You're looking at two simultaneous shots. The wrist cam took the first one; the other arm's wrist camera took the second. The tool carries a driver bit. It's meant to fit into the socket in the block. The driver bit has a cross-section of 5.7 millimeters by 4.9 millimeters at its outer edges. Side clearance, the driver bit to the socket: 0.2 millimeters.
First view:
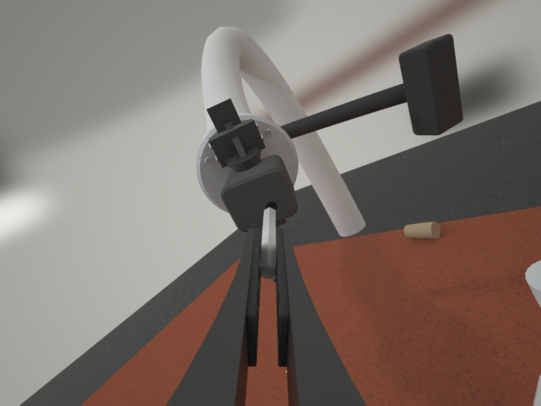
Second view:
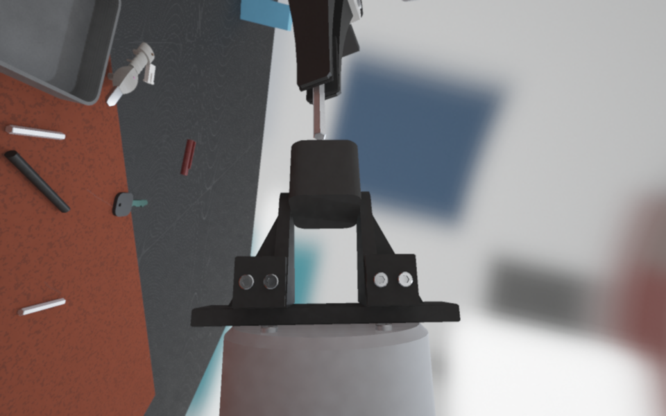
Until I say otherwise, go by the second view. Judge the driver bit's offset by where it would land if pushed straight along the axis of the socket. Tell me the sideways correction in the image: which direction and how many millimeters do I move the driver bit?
Left, 2 mm

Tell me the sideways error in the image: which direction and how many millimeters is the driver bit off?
Right, 2 mm

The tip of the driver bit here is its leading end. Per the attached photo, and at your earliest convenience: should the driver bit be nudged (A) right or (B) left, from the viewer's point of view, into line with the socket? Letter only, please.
B
